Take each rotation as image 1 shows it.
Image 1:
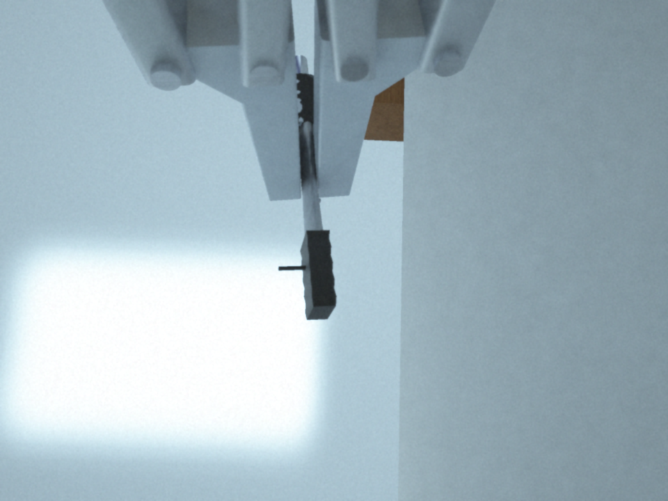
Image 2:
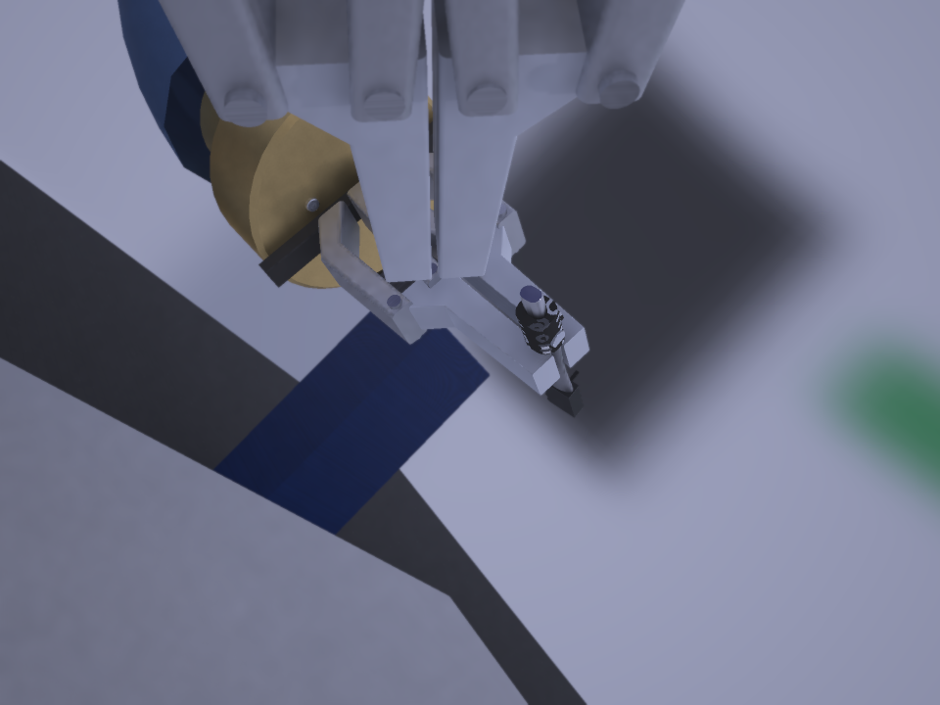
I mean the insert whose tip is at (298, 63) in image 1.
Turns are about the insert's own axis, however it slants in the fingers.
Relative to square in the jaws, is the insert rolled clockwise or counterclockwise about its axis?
Clockwise
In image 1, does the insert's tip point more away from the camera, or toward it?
Away
